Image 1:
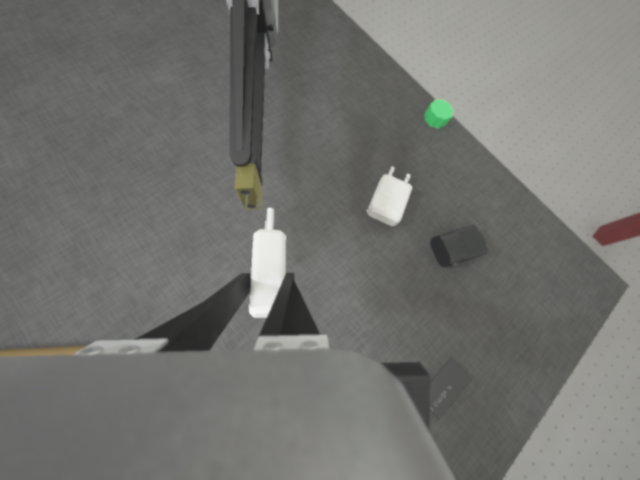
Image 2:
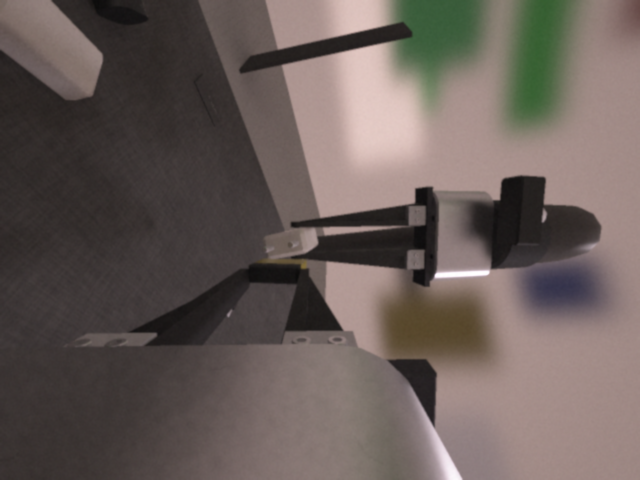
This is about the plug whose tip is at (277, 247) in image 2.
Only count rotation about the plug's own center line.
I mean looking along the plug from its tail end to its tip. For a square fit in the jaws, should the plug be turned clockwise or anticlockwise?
Anticlockwise
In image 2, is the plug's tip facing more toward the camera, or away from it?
Toward
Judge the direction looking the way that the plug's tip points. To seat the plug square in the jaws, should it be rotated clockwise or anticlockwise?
Anticlockwise
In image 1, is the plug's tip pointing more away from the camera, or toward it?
Away
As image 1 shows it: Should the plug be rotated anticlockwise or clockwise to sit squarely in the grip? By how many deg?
12 degrees anticlockwise
